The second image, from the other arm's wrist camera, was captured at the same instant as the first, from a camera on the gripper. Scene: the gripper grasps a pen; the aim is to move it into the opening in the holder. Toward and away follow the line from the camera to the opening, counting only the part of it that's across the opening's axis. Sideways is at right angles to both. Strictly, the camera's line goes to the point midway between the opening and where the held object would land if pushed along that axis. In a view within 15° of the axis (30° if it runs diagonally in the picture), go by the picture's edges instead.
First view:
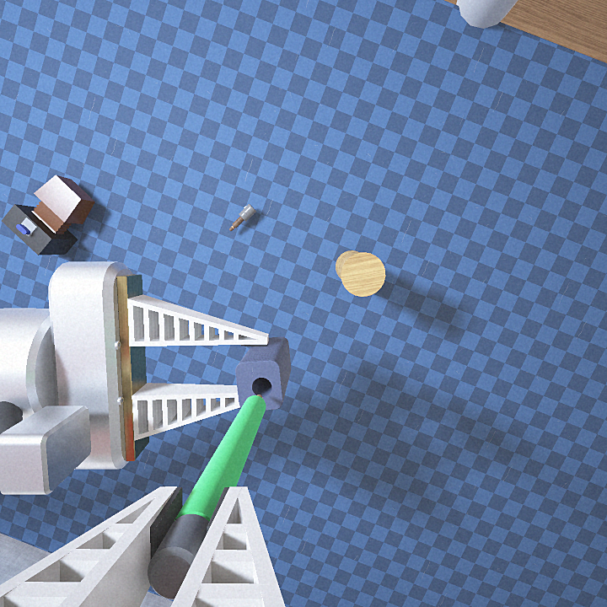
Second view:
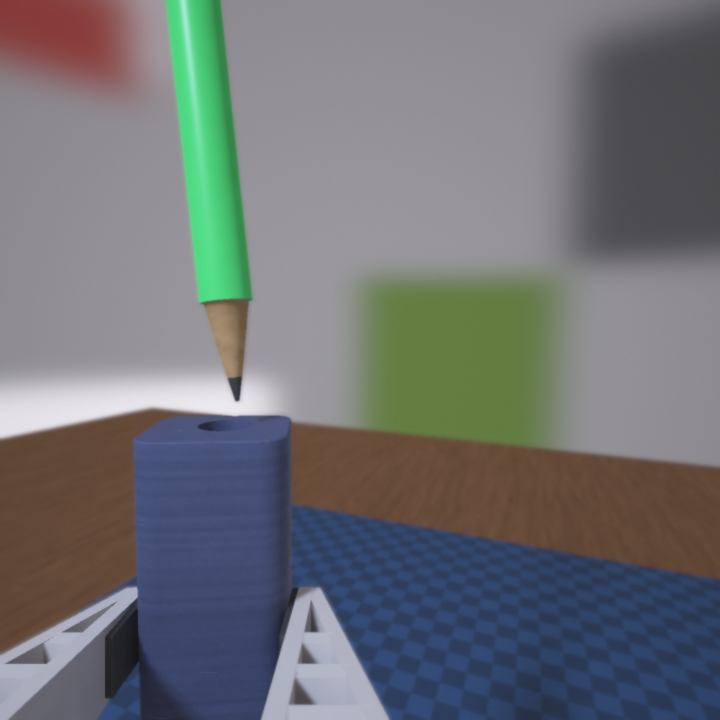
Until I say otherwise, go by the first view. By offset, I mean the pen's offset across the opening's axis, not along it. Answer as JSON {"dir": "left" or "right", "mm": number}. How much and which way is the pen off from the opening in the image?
{"dir": "right", "mm": 1}
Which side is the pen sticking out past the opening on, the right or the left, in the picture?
right
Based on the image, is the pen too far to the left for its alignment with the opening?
No
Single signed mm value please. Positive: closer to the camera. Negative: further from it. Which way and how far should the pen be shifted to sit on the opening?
2
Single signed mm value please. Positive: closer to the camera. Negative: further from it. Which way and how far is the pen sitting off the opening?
-2
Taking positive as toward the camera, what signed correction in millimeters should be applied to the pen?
+2 mm
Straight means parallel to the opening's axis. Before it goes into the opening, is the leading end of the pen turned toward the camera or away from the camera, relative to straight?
away
